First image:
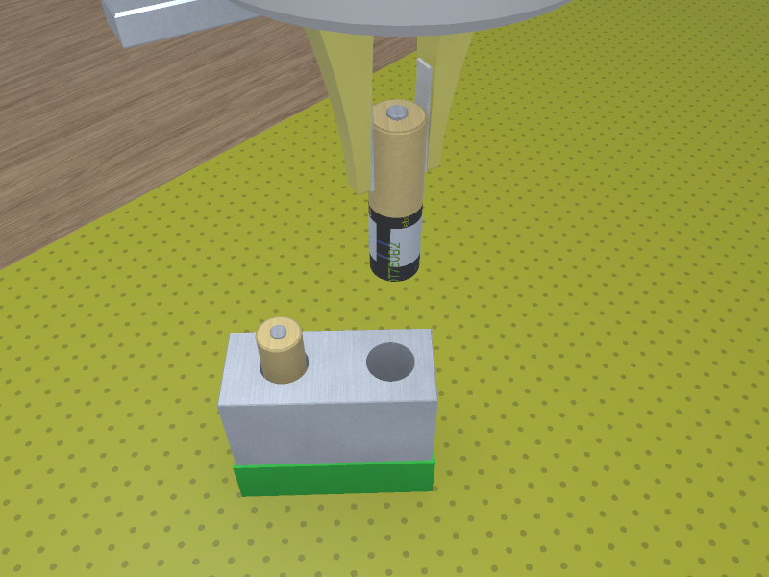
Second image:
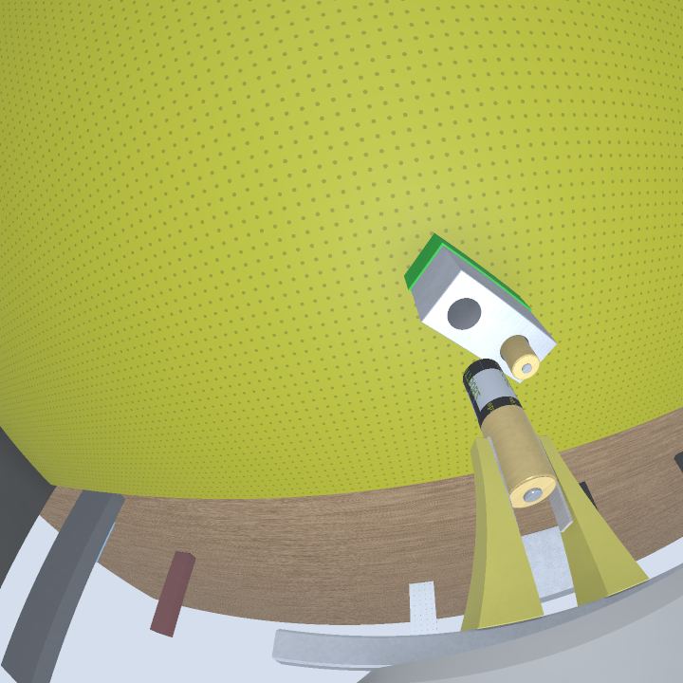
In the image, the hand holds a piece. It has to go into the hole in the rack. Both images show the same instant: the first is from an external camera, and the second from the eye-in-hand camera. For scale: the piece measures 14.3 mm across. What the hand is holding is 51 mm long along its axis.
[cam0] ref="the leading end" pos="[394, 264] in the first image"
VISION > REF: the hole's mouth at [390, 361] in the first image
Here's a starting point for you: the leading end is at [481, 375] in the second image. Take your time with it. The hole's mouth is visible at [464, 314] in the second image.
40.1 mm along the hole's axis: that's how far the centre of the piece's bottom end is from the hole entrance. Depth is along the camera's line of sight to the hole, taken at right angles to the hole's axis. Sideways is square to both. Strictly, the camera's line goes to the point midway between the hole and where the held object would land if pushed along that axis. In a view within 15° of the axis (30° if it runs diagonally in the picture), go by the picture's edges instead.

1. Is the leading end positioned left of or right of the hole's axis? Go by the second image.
Left
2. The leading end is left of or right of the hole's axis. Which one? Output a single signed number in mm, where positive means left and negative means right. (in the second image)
+4
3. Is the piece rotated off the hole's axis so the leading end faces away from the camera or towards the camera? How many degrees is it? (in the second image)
1° away
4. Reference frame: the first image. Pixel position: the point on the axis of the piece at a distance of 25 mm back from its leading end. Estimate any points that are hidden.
[395, 197]
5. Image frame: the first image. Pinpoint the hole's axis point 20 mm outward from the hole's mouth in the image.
[390, 321]
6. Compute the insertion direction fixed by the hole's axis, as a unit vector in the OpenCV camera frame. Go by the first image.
[-0.01, 0.69, 0.73]
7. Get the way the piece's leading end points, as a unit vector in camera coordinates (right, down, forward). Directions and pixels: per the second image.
[0.05, -0.51, 0.86]
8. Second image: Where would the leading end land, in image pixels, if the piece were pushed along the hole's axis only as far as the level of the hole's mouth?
[456, 320]
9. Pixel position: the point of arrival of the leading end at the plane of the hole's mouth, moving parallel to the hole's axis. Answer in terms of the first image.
[393, 350]
